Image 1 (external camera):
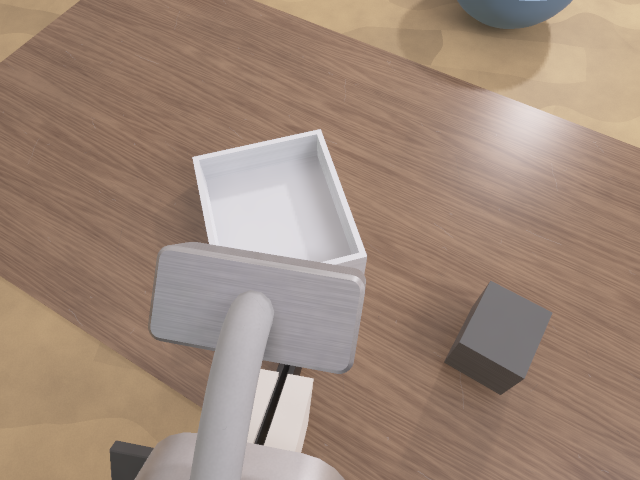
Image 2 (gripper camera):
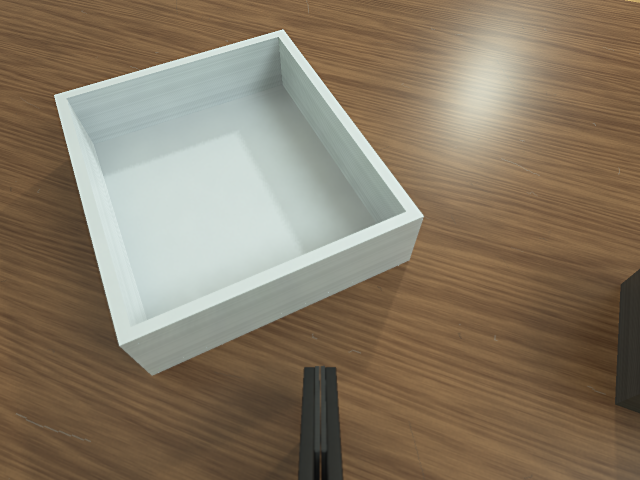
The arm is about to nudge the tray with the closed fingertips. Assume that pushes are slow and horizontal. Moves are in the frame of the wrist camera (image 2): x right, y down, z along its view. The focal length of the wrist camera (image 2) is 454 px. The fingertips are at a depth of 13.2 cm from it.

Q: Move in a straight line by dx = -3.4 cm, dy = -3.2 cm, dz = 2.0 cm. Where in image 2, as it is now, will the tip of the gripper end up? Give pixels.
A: (220, 284)

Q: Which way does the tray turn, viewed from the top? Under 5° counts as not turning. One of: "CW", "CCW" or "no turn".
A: CW
